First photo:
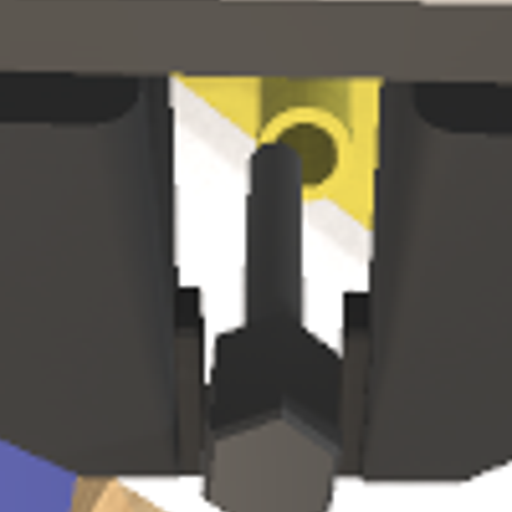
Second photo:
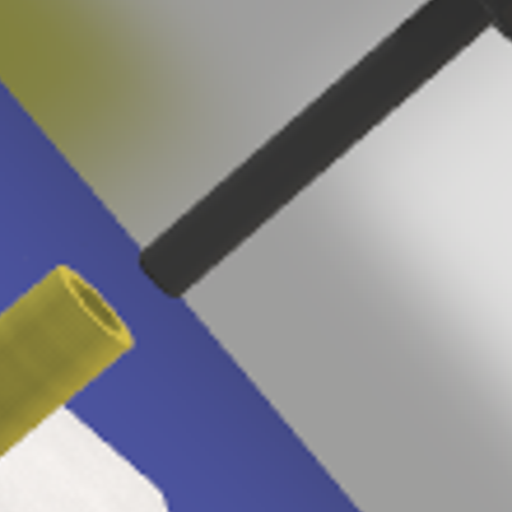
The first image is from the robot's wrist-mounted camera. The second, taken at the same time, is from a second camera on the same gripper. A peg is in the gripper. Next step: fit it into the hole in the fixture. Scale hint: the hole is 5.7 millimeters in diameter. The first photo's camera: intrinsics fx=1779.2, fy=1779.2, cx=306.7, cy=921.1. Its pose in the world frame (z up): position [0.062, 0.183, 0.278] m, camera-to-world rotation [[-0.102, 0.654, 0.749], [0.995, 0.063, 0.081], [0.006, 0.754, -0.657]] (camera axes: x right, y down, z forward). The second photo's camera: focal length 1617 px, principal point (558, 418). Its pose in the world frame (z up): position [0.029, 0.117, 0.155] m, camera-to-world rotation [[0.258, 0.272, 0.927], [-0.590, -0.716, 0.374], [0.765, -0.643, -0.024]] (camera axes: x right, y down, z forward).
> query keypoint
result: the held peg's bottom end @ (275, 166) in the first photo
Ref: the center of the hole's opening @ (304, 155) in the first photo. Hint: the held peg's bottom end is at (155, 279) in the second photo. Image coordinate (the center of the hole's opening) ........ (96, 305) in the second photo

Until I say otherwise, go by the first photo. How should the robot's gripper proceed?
Shift the peg 2.5 mm to the right and 1.6 mm away from the viewer. Then push it straight in.
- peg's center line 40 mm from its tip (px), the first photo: (271, 433)
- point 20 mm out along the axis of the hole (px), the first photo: (306, 277)
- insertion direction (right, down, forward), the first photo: [-0.01, -0.75, 0.66]
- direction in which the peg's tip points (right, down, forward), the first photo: [-0.01, -0.74, 0.68]
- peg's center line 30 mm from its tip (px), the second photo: (453, 18)
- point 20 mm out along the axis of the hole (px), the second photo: (292, 138)
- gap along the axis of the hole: 5.2 mm
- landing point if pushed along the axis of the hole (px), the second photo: (103, 323)
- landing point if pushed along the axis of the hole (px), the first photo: (275, 136)
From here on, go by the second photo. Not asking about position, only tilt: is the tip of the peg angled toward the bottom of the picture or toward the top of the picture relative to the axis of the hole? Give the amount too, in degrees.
down, 1 degree
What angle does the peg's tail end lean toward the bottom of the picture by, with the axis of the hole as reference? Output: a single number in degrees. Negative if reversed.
-1
